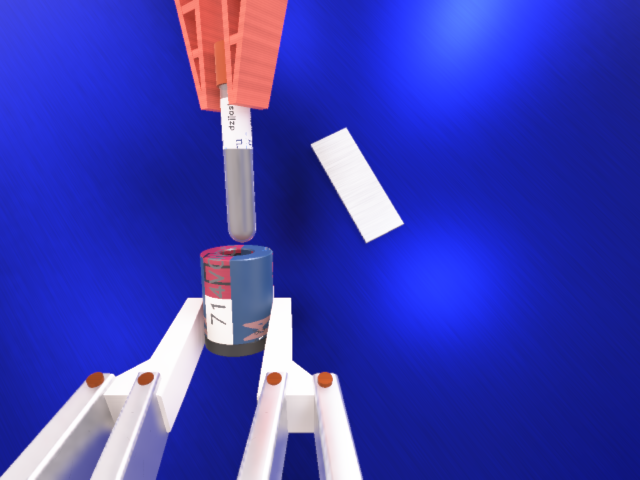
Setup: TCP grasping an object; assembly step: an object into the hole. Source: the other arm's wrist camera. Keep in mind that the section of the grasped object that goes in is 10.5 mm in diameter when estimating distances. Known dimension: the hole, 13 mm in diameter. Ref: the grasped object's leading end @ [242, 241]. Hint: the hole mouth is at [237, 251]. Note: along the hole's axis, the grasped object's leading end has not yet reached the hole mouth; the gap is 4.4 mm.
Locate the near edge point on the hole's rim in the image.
[236, 255]

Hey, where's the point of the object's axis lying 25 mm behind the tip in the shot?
[239, 176]

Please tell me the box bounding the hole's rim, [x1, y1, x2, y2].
[220, 248, 253, 255]

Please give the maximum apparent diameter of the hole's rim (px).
33

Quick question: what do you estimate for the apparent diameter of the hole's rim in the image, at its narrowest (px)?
7

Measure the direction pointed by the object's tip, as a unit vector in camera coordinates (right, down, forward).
[0.02, 0.99, 0.16]

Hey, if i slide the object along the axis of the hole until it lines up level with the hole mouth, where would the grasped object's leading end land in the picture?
[243, 253]

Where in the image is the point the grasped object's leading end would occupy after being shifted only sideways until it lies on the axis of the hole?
[236, 240]

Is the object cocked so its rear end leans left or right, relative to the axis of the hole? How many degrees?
1 degree left

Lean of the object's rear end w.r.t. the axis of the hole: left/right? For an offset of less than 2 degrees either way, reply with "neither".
neither

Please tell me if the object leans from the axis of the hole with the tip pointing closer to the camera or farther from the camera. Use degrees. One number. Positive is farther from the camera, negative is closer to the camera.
-2

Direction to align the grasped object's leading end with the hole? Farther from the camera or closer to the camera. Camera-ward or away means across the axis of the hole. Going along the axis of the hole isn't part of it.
Farther

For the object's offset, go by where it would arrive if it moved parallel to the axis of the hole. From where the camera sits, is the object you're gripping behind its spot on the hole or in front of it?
In front
